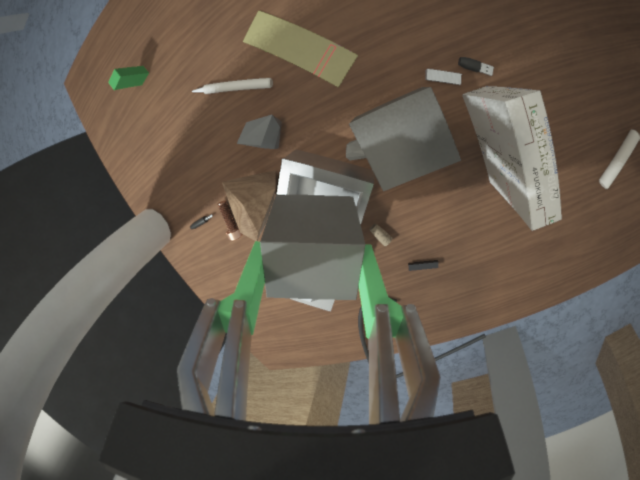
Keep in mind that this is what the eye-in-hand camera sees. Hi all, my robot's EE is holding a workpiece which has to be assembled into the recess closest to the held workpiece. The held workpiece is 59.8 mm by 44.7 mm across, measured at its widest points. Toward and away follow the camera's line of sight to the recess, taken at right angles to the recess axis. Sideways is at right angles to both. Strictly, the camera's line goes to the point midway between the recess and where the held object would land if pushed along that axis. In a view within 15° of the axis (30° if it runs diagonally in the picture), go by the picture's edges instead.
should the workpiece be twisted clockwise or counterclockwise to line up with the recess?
clockwise
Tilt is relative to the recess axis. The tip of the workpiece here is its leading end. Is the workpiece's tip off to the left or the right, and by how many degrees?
The left, 12°
